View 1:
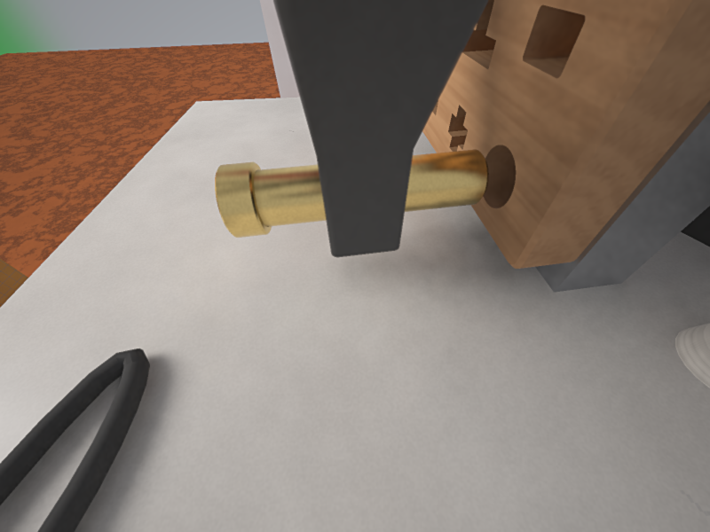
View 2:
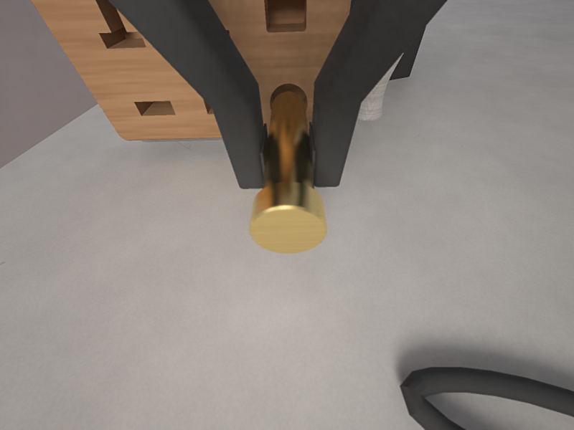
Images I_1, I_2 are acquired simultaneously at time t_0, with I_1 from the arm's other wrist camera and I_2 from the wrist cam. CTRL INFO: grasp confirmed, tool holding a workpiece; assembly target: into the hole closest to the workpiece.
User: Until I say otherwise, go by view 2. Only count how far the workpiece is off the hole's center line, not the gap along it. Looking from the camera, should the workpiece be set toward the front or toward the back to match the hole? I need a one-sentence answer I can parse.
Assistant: It should be set toward the back.
